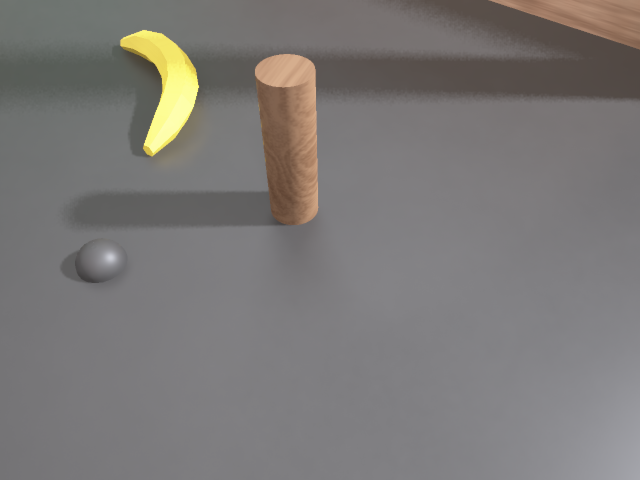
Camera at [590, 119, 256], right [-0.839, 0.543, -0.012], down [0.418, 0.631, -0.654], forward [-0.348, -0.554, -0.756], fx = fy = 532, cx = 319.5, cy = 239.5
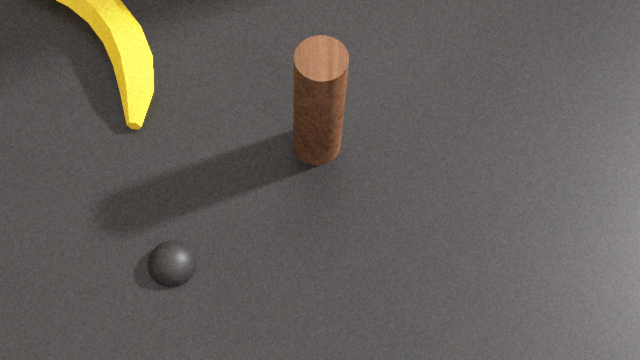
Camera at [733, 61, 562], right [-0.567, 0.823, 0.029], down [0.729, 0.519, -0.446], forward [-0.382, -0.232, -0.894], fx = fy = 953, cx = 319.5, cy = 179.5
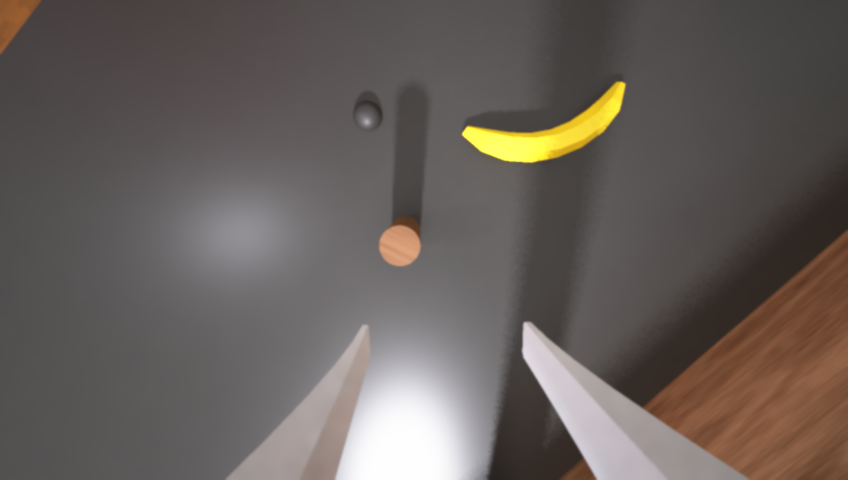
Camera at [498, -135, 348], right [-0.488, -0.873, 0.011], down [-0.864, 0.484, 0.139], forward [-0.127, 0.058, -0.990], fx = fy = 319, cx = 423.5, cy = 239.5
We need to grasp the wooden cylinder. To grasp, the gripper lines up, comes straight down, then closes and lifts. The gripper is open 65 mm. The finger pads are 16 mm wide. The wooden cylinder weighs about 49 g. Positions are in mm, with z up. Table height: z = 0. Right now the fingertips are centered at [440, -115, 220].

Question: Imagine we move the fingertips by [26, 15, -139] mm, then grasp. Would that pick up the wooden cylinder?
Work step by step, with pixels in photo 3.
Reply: Open fingertips: [364, 249] and [440, 248]
Their height above the table: 81 mm
Way in: clear.
The fingers overlap it by 23 mm from their tips.
Width at the pads: 31 mm
Once gripped, the pads press on it head-on.
Weight: about 49 g
Center of mass: [403, 237], 7 mm horizontally from the middle of where it's gripped
The pads can hold that.
Answer: Yes
